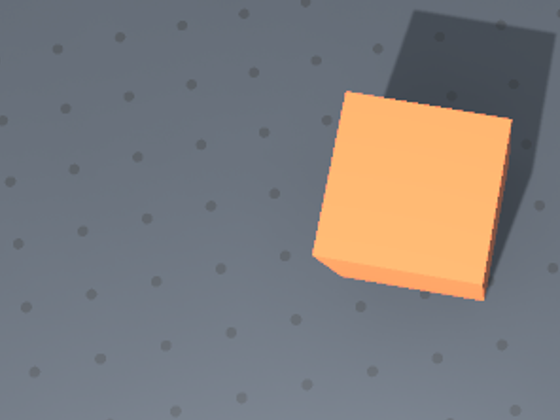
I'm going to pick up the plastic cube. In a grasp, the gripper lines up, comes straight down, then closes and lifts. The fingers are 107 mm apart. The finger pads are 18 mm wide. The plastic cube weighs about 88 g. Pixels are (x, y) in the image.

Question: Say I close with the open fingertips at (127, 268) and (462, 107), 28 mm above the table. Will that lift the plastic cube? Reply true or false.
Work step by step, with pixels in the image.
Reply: Way in: a finger hits the plastic cube at (474, 113).
Answer: false
